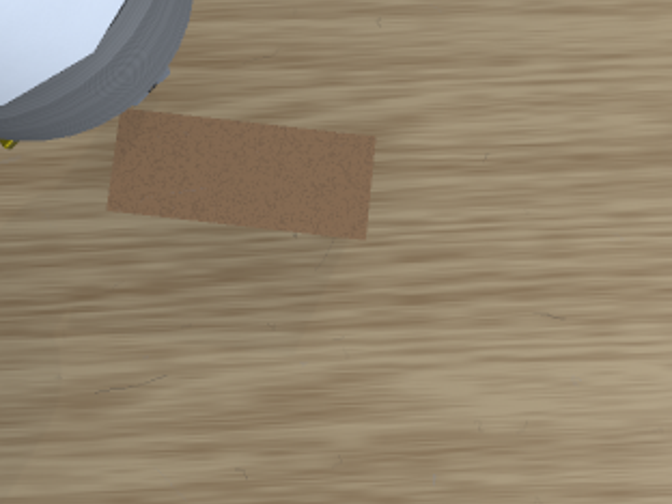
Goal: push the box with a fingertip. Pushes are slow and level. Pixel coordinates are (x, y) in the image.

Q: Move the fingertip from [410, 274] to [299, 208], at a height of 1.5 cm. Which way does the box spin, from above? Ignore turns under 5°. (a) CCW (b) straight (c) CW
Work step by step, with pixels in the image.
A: In the image, it goes mostly left.
The center of mass is at [246, 177].
The push's line passes through the center of mass.
Pushing left, through the center of mass, slides it with almost no turn.
Answer: b
